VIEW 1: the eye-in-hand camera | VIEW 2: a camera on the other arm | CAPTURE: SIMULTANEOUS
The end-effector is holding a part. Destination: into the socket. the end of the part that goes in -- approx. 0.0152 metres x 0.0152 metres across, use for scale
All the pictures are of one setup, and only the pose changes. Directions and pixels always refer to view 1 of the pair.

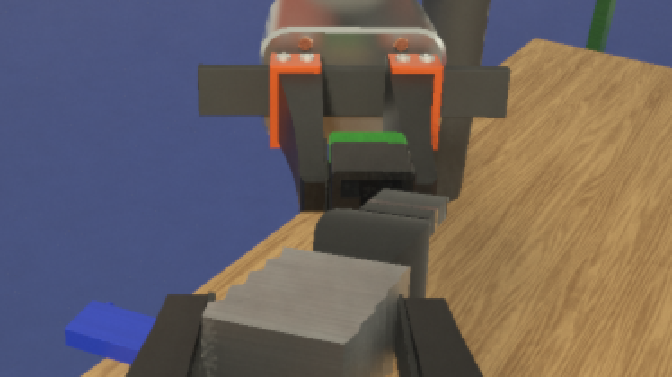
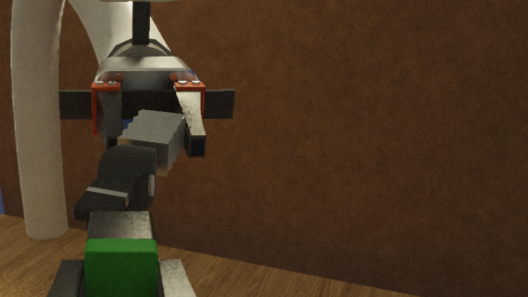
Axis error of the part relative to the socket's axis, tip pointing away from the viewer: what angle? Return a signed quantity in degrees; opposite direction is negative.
15

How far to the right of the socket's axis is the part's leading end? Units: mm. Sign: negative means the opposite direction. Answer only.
8.9

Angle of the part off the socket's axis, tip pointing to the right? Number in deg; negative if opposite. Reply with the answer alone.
17

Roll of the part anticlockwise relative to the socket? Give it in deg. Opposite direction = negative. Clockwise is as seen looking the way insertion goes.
0

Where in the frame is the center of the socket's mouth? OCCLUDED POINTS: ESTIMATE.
x=372, y=208

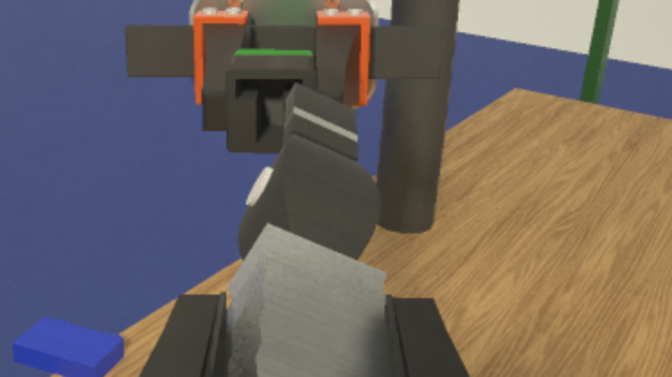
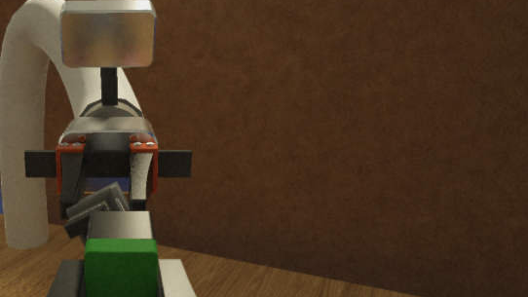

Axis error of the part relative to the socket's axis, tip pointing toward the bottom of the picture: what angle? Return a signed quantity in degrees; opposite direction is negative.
-17

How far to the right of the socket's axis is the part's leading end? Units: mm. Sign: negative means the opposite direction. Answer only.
9.4

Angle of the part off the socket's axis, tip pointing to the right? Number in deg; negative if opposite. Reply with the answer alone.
1

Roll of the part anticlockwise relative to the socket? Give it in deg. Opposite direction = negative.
-27

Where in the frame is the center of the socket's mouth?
x=269, y=111

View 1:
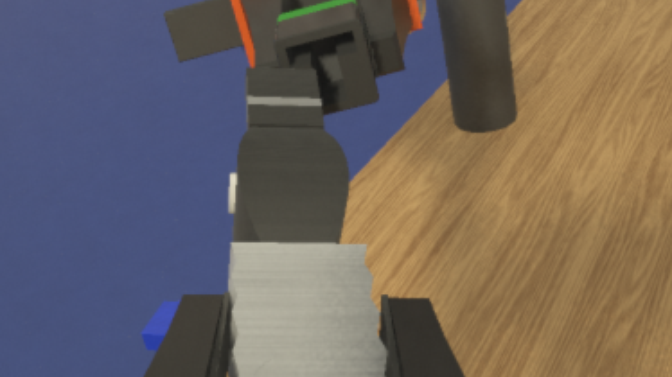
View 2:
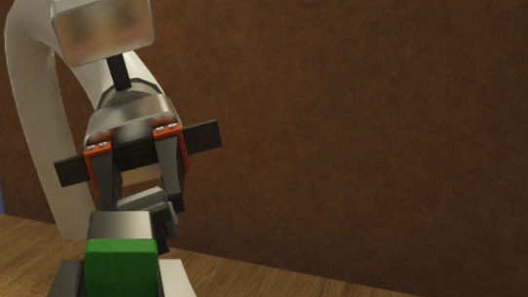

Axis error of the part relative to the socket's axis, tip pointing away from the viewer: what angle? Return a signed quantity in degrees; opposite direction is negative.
-18

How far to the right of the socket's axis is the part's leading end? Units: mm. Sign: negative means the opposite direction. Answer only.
-10.8

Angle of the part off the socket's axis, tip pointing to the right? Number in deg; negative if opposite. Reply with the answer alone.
-5

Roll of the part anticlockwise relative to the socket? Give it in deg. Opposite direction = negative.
-20

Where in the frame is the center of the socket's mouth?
x=327, y=71

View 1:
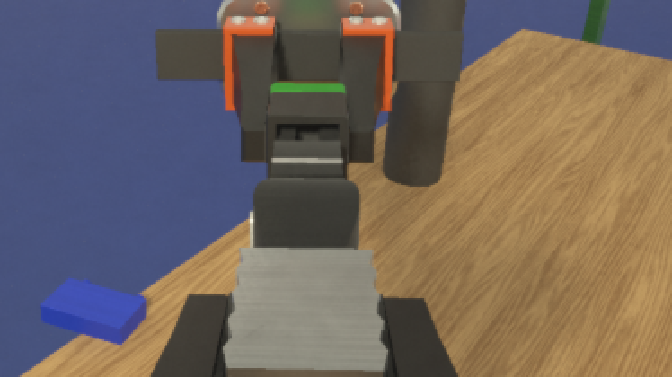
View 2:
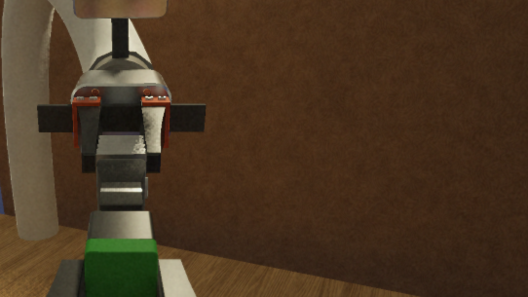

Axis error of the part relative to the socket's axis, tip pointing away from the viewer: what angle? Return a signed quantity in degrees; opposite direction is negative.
0

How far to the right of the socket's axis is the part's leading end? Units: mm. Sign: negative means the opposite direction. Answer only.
0.0

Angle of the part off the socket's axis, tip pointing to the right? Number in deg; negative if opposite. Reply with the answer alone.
0

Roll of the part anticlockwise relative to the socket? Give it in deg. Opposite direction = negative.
0

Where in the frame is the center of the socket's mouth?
x=307, y=153
